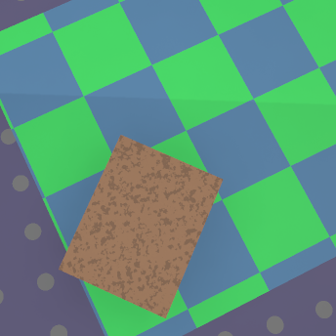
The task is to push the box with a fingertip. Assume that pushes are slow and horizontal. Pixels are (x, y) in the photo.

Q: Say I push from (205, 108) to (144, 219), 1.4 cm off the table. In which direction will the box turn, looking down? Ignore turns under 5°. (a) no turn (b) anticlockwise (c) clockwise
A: a
